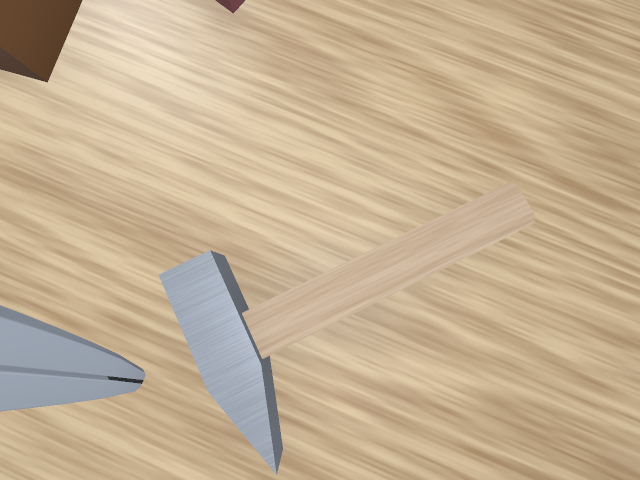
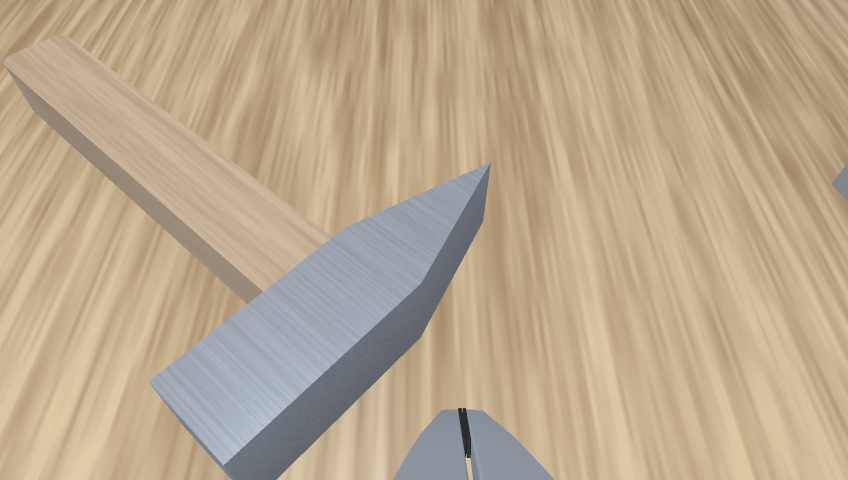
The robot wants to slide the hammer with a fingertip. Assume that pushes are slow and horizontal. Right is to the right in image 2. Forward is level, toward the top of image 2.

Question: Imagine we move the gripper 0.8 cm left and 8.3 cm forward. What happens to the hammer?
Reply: It slides, and turns counterclockwise by about 15° (seen from above).

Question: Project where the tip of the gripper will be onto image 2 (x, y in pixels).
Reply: (428, 175)

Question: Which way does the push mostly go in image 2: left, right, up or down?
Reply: up
